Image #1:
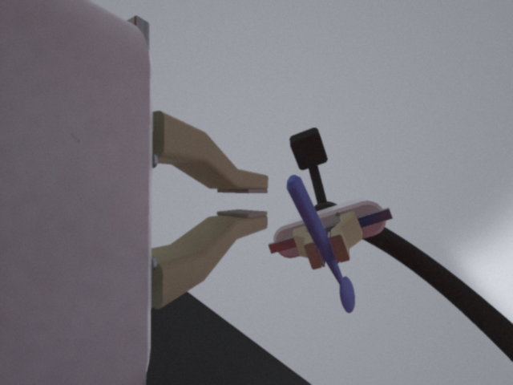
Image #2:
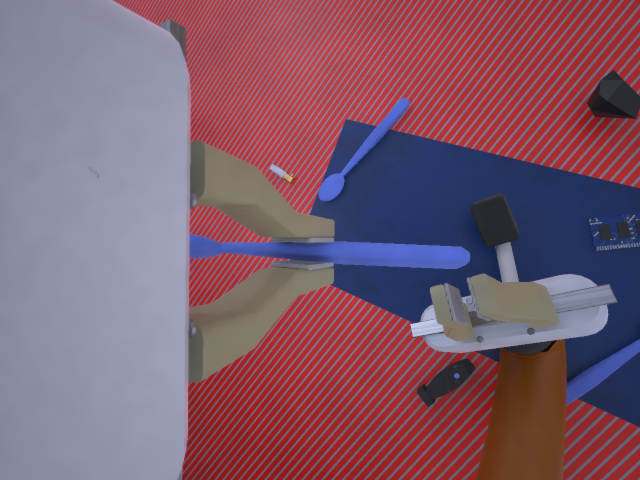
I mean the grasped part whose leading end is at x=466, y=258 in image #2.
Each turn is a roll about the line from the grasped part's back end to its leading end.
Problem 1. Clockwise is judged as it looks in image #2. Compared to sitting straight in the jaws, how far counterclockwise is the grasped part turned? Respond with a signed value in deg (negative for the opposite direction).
27.0
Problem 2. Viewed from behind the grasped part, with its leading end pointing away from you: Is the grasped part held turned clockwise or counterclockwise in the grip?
Counterclockwise
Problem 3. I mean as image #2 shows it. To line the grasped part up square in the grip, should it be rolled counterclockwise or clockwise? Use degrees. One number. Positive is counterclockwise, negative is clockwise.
-27.0
